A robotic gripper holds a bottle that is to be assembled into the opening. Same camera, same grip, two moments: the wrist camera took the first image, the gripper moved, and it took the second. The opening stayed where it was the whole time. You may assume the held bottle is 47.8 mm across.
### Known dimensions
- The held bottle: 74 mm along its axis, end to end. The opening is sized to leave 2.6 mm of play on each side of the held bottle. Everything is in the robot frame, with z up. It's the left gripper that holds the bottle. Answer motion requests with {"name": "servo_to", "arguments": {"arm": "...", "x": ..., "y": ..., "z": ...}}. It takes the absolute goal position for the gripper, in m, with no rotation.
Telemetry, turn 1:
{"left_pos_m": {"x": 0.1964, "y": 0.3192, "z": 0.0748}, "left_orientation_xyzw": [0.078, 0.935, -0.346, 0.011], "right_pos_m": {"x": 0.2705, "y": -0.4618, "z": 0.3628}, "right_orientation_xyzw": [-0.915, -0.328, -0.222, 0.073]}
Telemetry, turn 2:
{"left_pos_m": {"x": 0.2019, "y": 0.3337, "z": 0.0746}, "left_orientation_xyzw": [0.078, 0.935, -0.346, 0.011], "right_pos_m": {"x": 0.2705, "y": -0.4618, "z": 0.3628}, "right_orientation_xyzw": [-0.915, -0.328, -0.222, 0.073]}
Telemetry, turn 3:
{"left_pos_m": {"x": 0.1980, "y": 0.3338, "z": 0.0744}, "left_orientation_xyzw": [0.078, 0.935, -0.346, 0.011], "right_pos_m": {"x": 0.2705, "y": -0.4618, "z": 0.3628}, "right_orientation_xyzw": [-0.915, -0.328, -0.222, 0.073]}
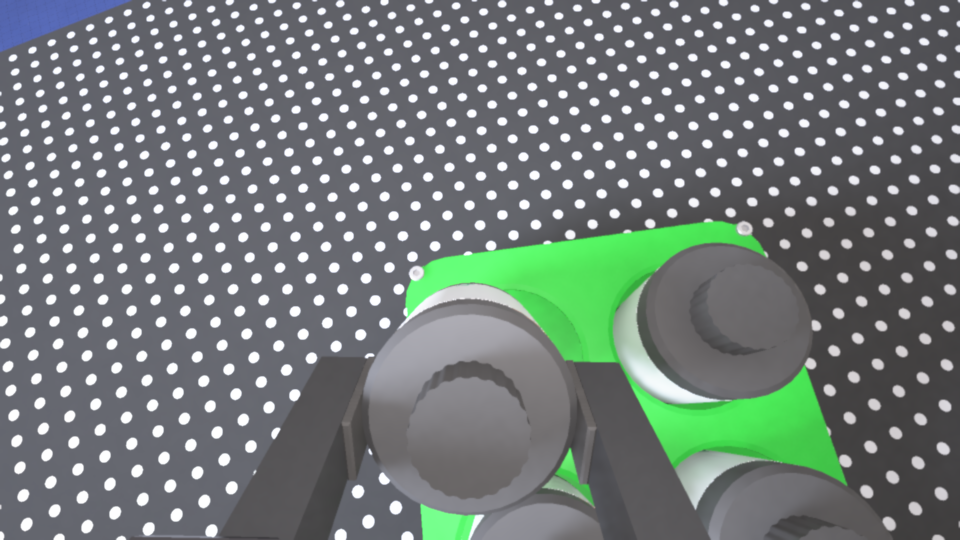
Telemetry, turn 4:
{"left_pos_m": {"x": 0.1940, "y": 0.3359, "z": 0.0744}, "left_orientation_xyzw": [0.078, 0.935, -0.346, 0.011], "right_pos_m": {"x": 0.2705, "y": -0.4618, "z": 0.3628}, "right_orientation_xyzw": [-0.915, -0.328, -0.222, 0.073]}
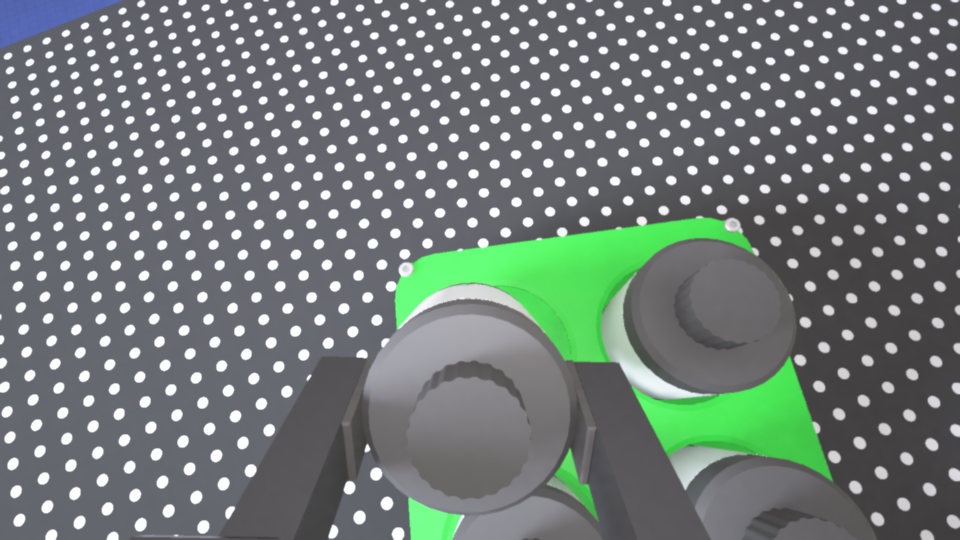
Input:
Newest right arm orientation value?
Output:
[-0.915, -0.328, -0.222, 0.073]
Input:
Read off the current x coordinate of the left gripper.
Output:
0.1940 m
